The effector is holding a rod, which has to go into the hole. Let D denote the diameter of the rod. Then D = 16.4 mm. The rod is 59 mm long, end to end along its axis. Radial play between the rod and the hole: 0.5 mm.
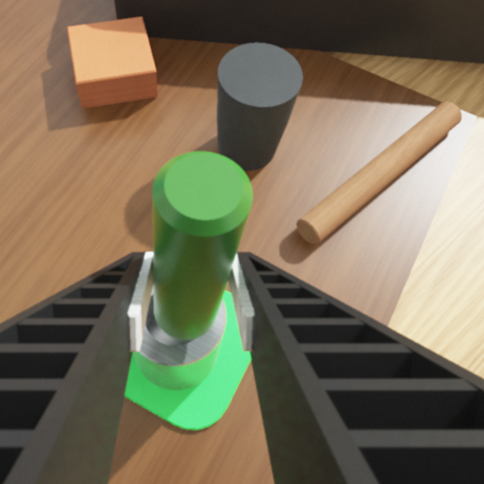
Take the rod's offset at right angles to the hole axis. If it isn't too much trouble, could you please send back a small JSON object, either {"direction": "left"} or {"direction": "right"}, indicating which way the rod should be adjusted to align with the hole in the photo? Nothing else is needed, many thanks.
{"direction": "left"}
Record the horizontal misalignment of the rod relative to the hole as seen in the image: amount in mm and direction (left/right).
2.6 mm right
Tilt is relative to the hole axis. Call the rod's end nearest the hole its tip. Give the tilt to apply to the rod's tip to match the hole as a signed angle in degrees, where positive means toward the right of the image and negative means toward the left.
+2°
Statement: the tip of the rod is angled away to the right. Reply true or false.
false
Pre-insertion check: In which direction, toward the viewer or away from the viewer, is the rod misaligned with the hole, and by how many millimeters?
Toward the viewer, 1.7 mm
